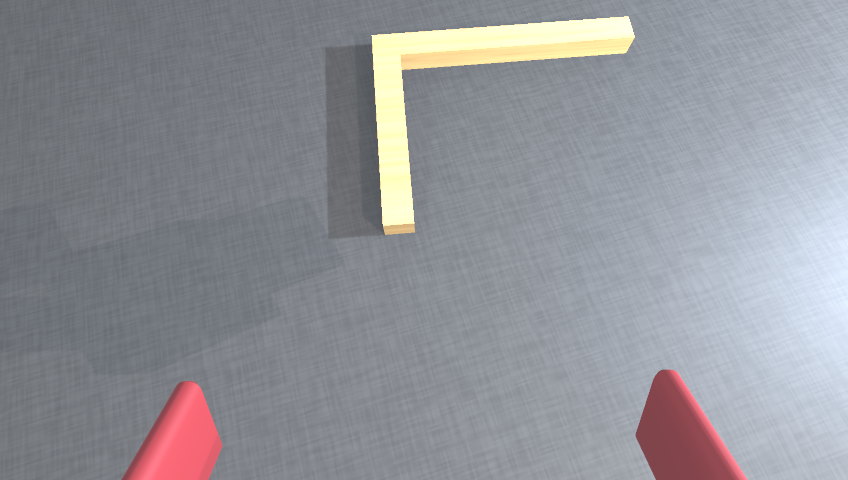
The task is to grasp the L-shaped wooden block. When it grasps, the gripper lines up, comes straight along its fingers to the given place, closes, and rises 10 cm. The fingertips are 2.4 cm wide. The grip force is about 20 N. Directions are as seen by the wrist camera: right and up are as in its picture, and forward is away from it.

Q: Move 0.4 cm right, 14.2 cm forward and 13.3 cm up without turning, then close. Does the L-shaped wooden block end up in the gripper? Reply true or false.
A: true
